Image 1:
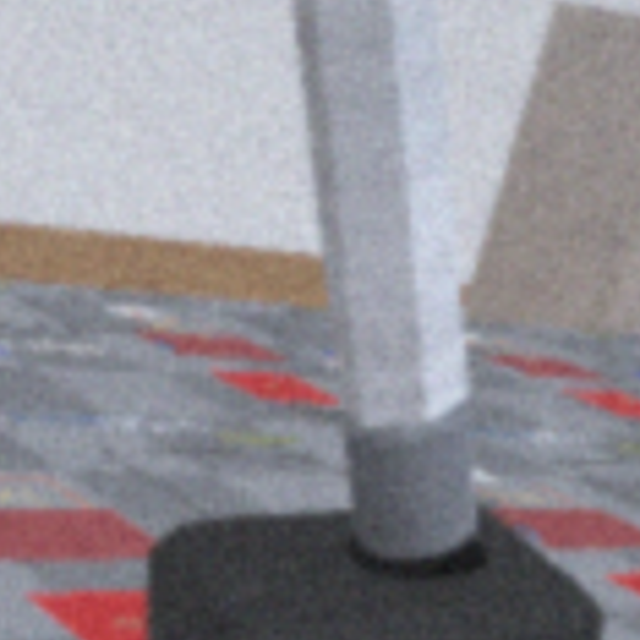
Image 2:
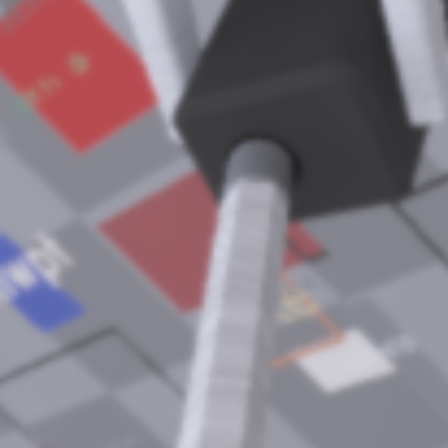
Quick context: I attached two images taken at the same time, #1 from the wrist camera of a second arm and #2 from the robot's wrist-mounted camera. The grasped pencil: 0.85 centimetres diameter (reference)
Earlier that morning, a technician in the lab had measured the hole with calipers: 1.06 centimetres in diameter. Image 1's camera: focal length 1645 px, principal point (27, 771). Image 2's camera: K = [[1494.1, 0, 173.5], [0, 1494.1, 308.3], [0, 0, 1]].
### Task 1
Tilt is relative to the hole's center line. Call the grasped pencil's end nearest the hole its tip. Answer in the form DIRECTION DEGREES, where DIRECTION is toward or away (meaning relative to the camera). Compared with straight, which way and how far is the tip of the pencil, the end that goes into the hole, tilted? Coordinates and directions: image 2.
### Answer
away 11
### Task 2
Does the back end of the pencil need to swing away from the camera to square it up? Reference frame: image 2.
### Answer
Yes
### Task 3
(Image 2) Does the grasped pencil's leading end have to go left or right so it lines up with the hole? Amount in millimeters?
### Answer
0 mm
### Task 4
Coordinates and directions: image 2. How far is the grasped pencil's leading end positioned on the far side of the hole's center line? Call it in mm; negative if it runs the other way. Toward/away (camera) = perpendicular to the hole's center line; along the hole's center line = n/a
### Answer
-1
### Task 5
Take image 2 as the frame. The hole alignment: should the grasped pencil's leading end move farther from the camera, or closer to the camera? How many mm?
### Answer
Farther, 1 mm
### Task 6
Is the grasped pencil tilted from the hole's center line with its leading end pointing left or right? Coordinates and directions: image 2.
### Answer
Left
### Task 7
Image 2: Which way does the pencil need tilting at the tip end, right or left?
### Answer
Right
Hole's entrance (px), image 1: (415, 552)
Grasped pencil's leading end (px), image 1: (416, 540)
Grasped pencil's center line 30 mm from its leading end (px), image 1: (374, 111)
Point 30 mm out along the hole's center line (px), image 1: (461, 112)
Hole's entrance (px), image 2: (263, 166)
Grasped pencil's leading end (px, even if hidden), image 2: (260, 164)
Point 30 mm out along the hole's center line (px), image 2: (203, 317)
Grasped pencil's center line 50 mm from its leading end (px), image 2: (227, 400)
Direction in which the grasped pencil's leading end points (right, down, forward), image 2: [0.12, -0.58, 0.81]
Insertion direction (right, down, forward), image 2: [0.28, -0.67, 0.68]
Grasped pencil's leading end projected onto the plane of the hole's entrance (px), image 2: (263, 157)
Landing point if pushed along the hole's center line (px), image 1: (414, 559)
